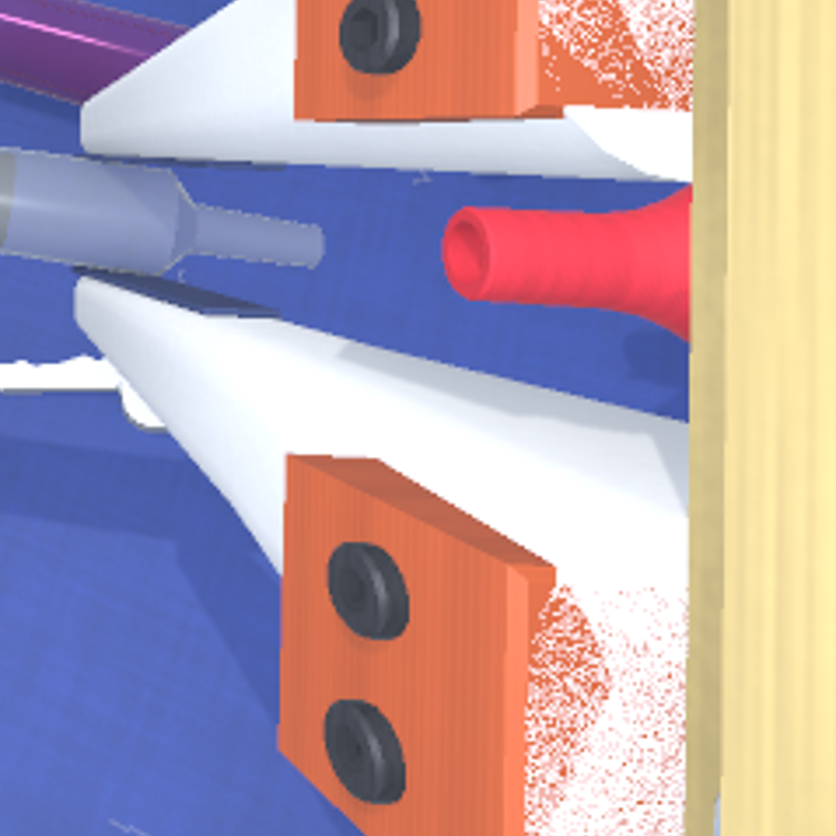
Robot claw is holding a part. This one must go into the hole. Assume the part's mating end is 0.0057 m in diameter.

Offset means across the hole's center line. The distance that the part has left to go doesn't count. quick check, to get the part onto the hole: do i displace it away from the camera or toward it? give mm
away from the camera, 11.0 mm
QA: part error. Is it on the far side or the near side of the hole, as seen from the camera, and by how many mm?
Near side, 11.0 mm
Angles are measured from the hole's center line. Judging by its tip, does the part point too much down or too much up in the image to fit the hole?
down
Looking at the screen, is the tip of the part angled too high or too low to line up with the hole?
Too low
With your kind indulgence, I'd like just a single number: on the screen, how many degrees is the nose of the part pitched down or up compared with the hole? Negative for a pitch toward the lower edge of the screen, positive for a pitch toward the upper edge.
-6°
